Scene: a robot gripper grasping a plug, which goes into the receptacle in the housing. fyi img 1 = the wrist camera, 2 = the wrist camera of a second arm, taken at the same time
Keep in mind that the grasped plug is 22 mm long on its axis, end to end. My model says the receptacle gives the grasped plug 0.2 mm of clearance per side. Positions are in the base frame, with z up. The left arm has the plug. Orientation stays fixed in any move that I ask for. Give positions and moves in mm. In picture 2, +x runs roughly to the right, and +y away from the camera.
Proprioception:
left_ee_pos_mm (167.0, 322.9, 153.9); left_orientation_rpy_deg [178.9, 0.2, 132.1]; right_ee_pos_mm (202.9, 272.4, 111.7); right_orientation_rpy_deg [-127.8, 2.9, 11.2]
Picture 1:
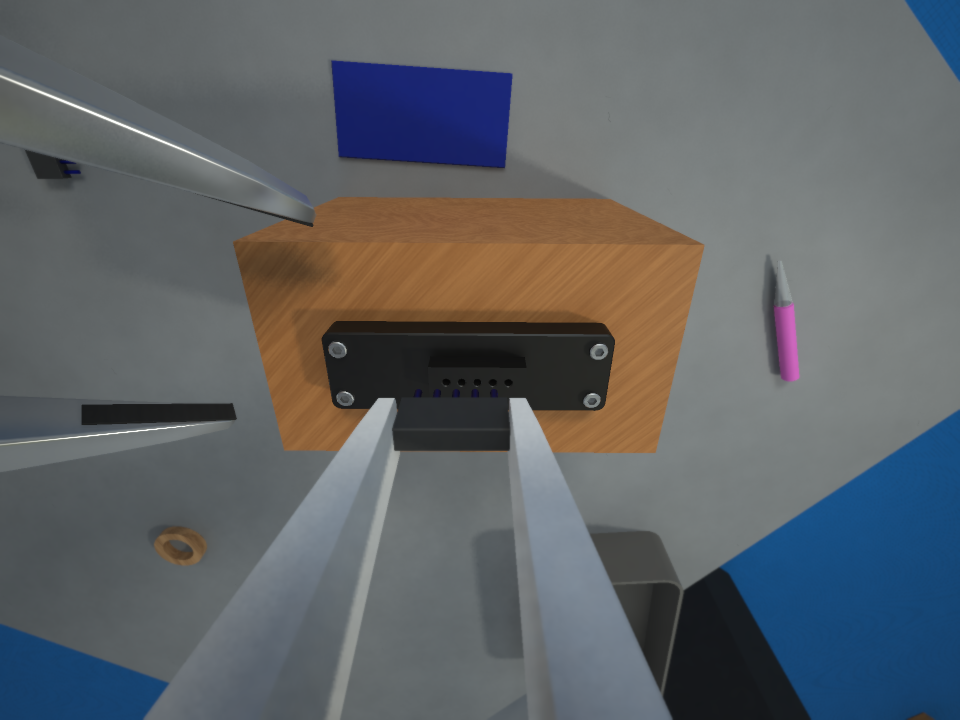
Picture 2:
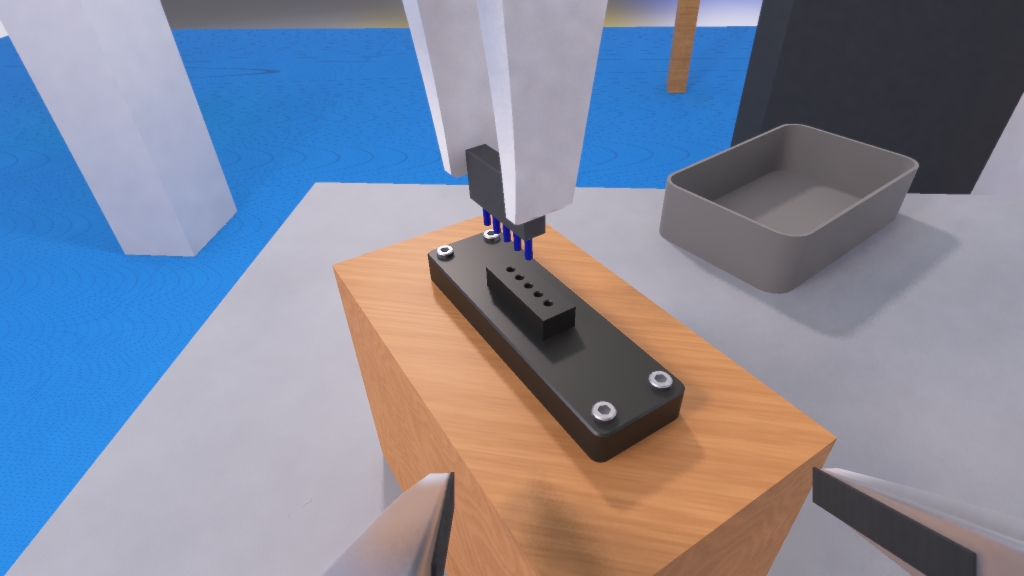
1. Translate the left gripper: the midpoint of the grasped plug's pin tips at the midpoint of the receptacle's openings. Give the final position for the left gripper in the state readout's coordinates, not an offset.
(171.0, 333.8, 131.1)
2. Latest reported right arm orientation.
[-127.8, 2.9, 11.2]
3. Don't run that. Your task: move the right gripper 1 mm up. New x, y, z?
(202.9, 272.4, 112.7)
